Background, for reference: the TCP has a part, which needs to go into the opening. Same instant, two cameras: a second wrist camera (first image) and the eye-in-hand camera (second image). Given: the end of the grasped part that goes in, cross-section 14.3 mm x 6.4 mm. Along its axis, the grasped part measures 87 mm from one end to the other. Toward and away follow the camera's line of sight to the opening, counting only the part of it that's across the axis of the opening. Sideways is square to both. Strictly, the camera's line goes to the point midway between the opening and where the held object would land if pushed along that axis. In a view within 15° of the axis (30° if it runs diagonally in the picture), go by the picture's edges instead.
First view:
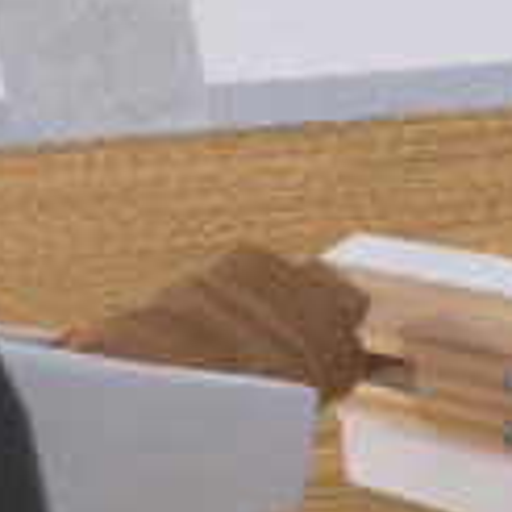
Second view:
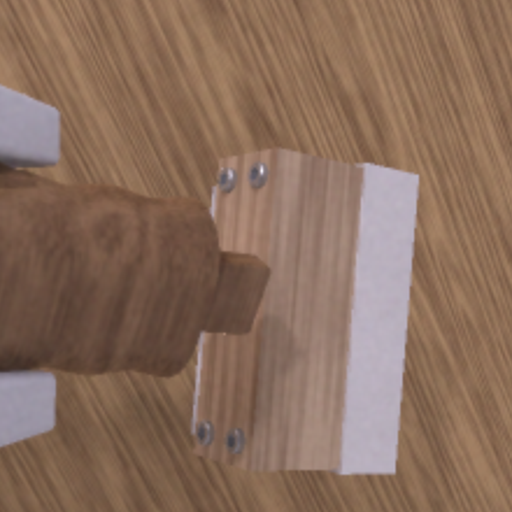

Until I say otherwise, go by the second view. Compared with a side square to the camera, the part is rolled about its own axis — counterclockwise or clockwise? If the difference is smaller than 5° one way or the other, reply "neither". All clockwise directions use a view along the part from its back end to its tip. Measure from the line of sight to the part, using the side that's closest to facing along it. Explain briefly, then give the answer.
Across its tip, its midline runs from (241,326) to (264,262)
Square to the camera, that would run from (249,330) to (256,259)
So it's rolled about 24° clockwise
Final answer: Clockwise
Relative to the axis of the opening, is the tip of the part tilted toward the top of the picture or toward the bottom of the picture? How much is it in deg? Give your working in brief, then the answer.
Tip at (253,295)
30 mm back along its center line: (109,282)
If it were straight, that would be at (109,278)
The difference has a component of 3.5 px toward the bottom of the picture
At about 5.83 px/mm, that's 3.5 / 5.83 = 0.6 mm
Its back end leans asin(0.6 / 30) = 1° that way, so its tip points toward the top of the picture
Final answer: Up, 1°
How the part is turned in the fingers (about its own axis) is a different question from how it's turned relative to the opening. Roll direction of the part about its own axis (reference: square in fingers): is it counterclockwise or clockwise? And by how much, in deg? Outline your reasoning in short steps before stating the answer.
Across its tip, its midline runs from (241,326) to (264,262)
Square in the fingers, that would run from (250,330) to (255,259)
So it's rolled about 26° clockwise
Final answer: Clockwise, 26°
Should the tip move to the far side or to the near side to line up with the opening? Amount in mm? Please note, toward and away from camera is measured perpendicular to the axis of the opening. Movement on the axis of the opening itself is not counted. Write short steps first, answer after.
The second view: tip at (253,295), opening at (236,295)
The first view: tip at (339,289), opening at (381,372)
Let g be the gap along the axis, d the offset away from the second view's camera, and s the offset downward in the second view
s ≈ -0.4 mm
In the second view it looks -3.2 mm out along the axis: 0.83 g + 0.55 d = -3.2
In the first view it looks -17.1 mm across the axis (down is positive): 0.7 d + 0.71 s = -17.1
Solving: g = 12.1 mm, d = -24.0 mm
Final answer: Far side, 24.0 mm
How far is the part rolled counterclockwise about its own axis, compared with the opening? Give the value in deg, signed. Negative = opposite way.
-26
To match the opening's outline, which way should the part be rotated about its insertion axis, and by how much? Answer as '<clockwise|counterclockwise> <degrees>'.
counterclockwise 26
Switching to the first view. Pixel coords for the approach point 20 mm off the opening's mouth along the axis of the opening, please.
(326,417)
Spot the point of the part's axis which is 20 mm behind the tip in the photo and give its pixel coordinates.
(274,332)
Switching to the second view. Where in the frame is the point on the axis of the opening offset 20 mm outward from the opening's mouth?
(156,286)
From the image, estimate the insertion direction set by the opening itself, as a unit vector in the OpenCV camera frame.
[0.81, 0.09, 0.58]
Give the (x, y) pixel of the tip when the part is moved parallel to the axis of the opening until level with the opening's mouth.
(302,300)
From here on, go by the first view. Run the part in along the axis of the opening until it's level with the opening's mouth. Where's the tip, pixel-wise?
(374,266)
